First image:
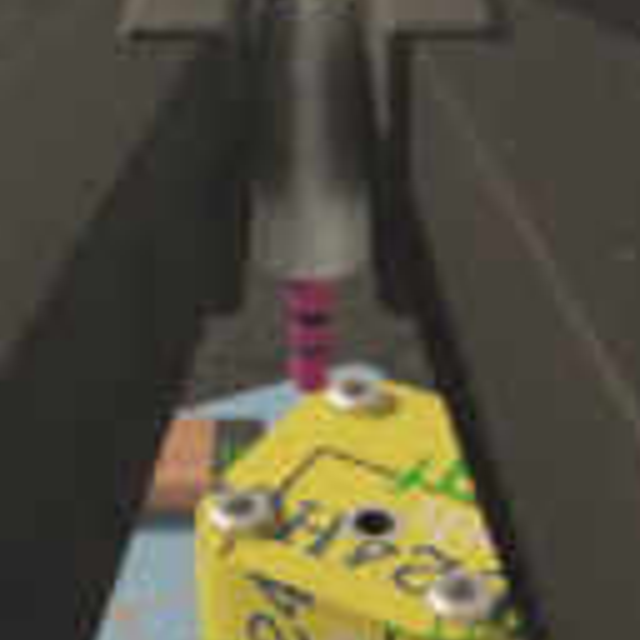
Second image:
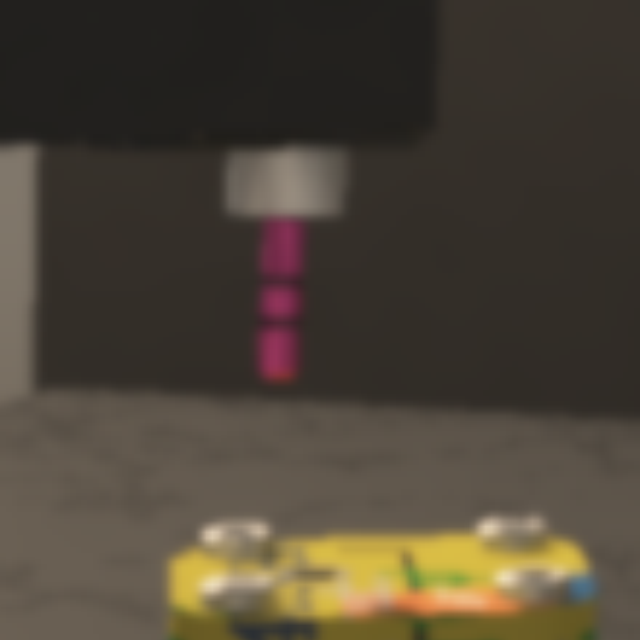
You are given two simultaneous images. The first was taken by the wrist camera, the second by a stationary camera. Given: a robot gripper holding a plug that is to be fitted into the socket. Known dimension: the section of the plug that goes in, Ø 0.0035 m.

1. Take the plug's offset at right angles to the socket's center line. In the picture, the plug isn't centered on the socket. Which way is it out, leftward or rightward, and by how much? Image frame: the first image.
Leftward, 6 mm
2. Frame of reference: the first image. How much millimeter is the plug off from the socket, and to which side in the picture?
6 mm to the left
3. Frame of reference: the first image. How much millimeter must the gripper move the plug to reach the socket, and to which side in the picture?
6 mm to the right
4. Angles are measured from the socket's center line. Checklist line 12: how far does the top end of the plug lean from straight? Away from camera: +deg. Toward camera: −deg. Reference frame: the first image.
2°
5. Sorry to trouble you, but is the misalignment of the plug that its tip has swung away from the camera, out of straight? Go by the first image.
No
